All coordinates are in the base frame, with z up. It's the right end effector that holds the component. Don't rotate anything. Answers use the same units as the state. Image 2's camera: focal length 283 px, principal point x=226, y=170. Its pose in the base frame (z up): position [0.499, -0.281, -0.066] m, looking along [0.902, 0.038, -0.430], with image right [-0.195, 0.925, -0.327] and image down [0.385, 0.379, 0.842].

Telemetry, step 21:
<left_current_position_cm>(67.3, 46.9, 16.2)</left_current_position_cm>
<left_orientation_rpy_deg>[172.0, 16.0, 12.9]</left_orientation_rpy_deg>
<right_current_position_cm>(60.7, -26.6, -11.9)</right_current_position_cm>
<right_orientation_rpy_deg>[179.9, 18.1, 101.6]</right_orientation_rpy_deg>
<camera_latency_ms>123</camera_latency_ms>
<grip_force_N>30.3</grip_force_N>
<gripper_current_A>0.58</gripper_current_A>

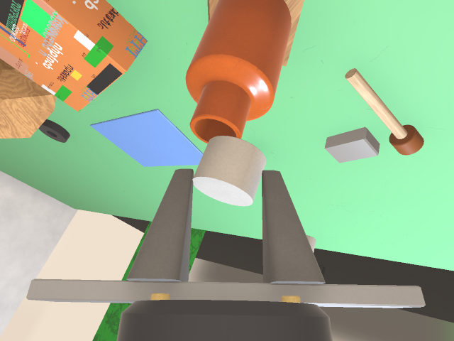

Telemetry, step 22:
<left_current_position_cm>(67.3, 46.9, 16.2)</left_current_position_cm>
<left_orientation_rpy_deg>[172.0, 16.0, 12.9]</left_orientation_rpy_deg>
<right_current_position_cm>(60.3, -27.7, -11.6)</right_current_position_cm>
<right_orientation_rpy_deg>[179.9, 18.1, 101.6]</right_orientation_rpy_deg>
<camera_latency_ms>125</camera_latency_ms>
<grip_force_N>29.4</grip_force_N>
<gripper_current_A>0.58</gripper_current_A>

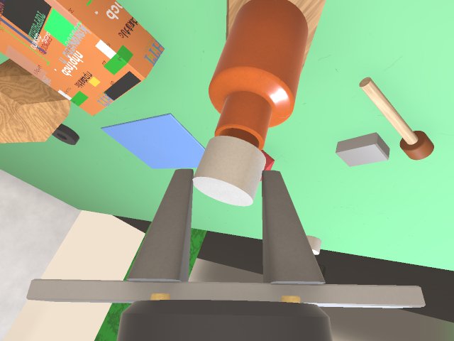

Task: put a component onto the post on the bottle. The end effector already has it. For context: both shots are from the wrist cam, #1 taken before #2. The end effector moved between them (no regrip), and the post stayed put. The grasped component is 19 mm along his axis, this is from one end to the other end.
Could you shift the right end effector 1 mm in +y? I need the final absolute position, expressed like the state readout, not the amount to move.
(60.3, -27.6, -11.6)
